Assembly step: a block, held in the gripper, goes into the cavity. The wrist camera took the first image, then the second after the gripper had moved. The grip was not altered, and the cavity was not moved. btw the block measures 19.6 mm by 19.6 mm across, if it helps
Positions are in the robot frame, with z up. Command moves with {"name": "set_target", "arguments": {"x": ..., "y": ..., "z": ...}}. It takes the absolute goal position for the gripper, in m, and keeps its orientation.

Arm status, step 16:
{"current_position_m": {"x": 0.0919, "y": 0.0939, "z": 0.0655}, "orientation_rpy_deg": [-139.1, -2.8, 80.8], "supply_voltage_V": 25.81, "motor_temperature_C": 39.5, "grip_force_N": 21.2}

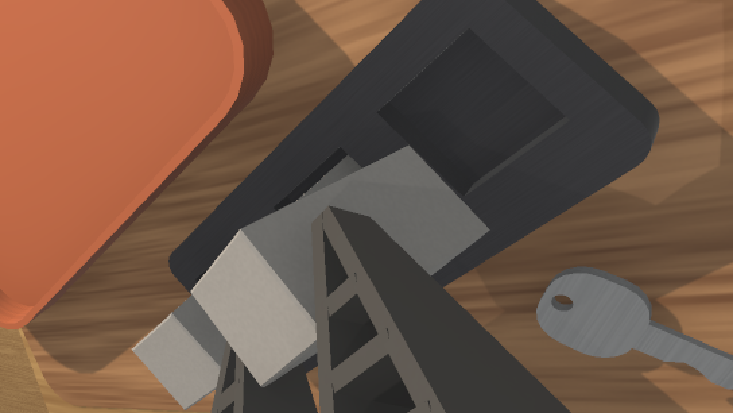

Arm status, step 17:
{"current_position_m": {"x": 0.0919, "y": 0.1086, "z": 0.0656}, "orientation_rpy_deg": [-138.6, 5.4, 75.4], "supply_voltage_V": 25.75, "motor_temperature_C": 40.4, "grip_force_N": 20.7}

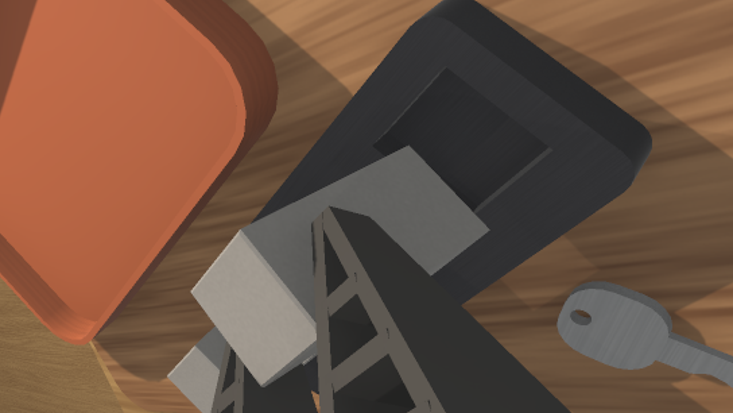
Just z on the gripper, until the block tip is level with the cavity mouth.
{"name": "set_target", "arguments": {"x": 0.0919, "y": 0.1086, "z": 0.0409}}
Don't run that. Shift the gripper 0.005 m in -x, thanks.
{"name": "set_target", "arguments": {"x": 0.0869, "y": 0.1086, "z": 0.0656}}
